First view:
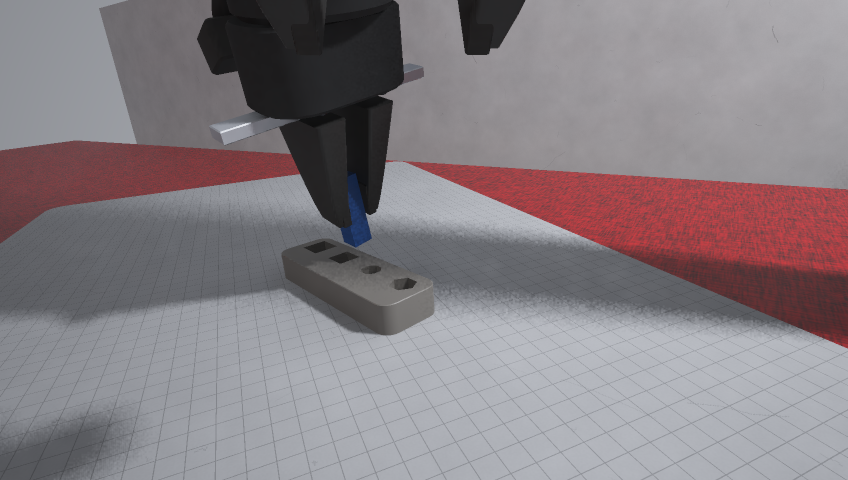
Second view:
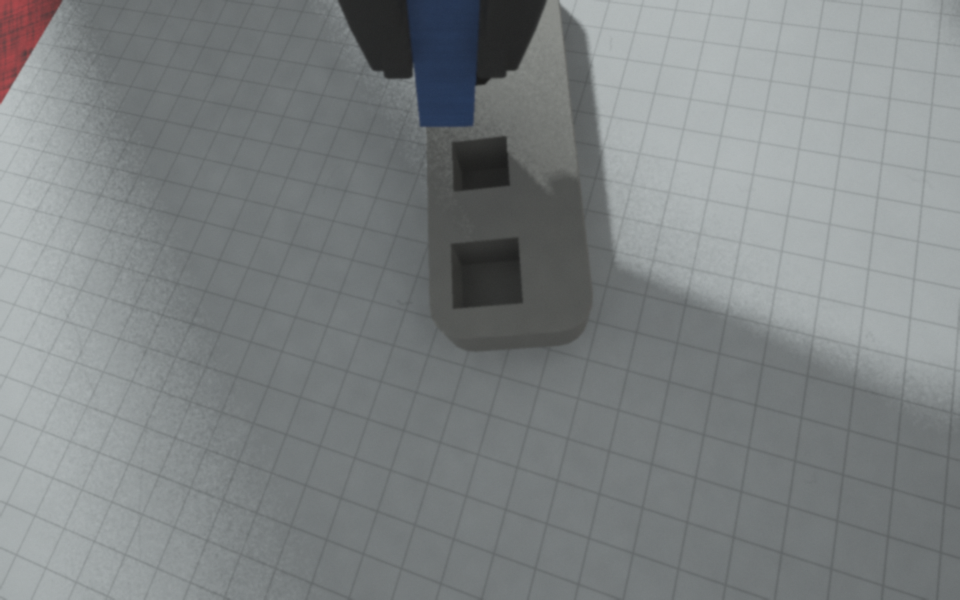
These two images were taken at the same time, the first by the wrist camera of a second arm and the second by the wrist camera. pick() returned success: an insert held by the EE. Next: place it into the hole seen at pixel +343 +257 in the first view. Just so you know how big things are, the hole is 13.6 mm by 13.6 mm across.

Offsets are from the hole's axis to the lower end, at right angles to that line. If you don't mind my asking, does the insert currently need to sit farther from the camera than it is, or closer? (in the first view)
farther

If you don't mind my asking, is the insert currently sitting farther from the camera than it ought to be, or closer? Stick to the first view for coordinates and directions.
closer

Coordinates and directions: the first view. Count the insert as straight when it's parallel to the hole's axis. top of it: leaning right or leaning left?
left

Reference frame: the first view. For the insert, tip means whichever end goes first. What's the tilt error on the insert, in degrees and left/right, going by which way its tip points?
7.5° right

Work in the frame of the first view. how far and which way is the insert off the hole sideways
9.6 mm right

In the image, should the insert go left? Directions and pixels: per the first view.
Yes

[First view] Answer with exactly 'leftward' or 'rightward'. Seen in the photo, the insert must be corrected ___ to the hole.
leftward

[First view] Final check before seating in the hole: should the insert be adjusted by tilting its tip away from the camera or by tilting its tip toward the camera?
It should be adjusted by tilting its tip 7.8° toward the camera.

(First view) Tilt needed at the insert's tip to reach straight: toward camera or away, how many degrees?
Toward, 7.8°
